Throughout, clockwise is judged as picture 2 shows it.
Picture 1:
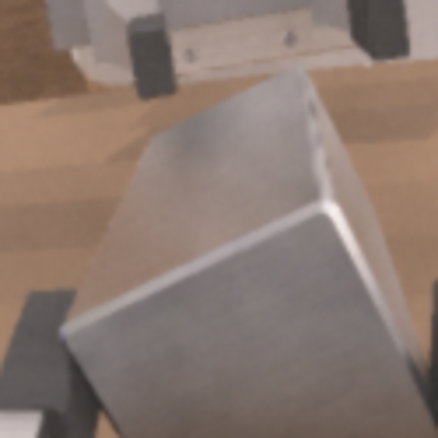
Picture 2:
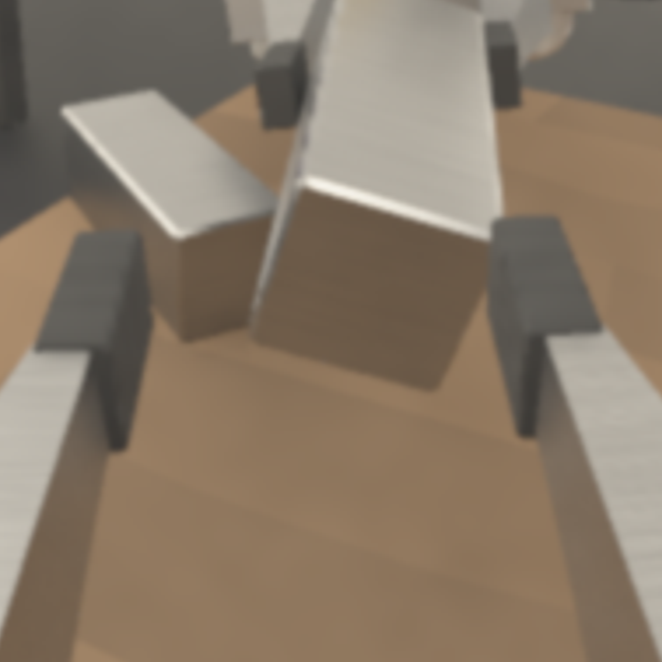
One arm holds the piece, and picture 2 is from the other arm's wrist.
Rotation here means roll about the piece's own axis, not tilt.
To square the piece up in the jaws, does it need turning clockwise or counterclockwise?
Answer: counterclockwise

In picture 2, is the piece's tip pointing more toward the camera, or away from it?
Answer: toward

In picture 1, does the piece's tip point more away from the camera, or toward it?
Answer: away
